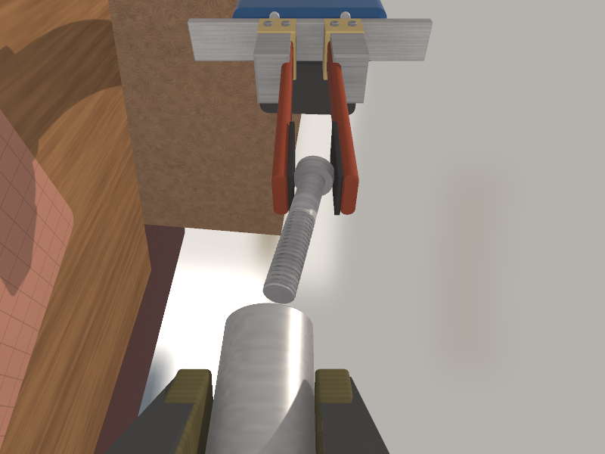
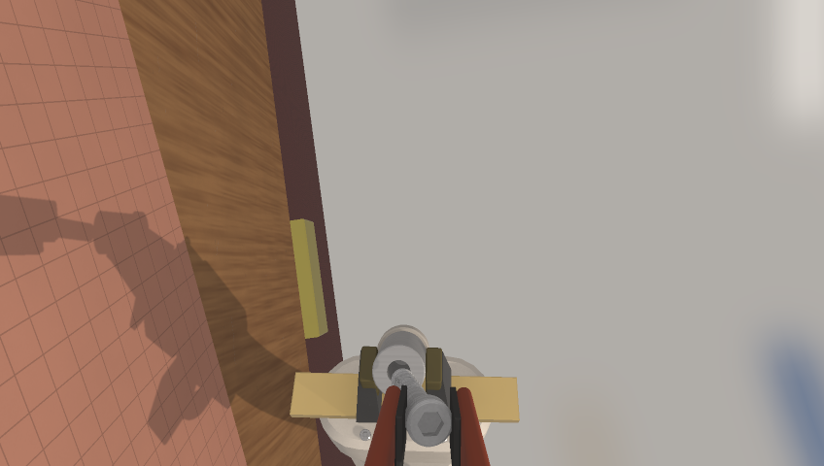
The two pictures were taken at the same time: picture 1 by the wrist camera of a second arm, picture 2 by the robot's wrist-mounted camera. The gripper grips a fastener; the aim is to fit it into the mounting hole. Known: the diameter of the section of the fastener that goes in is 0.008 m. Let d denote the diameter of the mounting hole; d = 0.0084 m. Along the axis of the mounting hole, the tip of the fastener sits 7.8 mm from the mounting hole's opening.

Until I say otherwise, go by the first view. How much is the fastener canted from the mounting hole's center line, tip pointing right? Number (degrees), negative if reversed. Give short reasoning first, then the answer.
Tip at [278, 294]
30 mm back along its center line: [304, 208]
If it were straight, that would be at [282, 206]
The difference has a component of 21.6 px right
At about 3.52 px/mm, that's 21.6 / 3.52 = 6.1 mm
Its tail end leans asin(6.1 / 30) = 12° that way, so its tip points left
Answer: -12

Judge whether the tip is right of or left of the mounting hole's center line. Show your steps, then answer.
Tip at [278, 294], mounting hole at [269, 326]
Gap along the axis ≈ 7.8 mm
Pushed straight in, it lands at [276, 324]
Its miss has a component of 7.4 px right
Scale that way ≈ 4.6 px/mm
Offset = 7.4 / 4.6 = 1.6 mm
Answer: right

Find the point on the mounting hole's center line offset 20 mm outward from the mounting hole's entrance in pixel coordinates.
[274, 255]

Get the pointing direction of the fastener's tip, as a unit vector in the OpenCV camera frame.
[-0.20, 0.70, -0.69]

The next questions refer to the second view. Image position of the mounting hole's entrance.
[398, 371]

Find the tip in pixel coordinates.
[402, 379]

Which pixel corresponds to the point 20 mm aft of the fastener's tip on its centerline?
[412, 395]

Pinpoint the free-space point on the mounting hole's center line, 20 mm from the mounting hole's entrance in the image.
[395, 386]

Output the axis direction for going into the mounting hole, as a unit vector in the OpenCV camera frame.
[0.03, 0.01, 1.00]

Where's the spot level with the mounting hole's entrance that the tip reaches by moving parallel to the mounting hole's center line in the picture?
[403, 373]

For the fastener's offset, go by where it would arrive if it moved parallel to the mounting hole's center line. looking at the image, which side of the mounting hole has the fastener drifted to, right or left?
right

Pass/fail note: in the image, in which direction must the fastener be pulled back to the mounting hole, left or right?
Left

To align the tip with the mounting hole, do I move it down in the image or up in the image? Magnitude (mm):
up, 0.7 mm

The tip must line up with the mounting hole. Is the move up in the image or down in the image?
up
